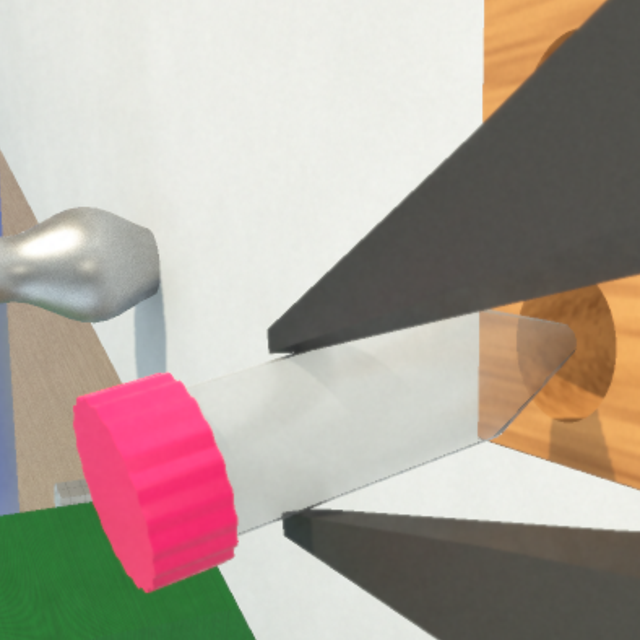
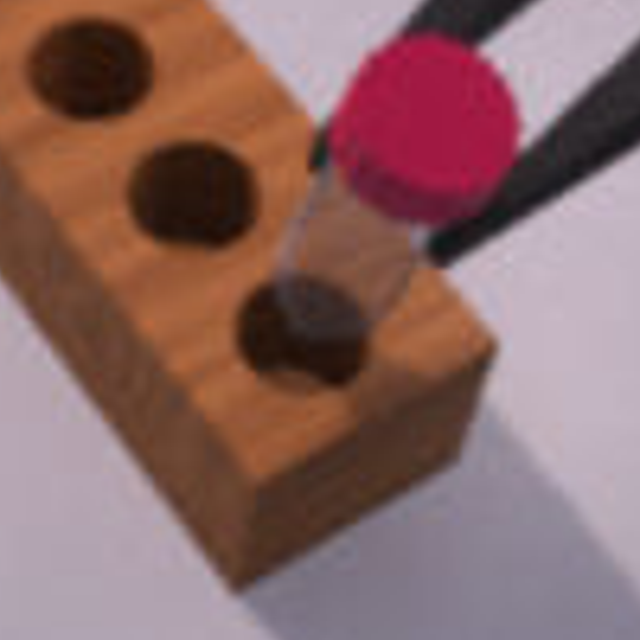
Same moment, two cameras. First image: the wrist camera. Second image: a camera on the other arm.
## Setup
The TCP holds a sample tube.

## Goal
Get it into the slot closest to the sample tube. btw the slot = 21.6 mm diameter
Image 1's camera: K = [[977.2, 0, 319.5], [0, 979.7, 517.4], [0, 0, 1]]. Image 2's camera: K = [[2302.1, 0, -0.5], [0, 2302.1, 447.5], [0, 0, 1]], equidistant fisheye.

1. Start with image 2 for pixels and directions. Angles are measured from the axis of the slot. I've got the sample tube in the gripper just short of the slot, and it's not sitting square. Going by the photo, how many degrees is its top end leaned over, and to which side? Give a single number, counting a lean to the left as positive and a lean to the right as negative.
-9°

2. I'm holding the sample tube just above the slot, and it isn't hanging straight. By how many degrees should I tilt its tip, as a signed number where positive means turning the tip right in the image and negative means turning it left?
9°

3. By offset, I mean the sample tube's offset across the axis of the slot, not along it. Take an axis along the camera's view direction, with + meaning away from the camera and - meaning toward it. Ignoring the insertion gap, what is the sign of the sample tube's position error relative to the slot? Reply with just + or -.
+

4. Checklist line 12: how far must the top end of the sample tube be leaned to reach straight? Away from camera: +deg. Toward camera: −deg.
5°

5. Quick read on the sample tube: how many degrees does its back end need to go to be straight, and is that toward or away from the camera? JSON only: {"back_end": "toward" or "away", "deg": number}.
{"back_end": "away", "deg": 5}

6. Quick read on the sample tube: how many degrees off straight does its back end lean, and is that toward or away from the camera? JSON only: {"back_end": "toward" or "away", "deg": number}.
{"back_end": "toward", "deg": 5}
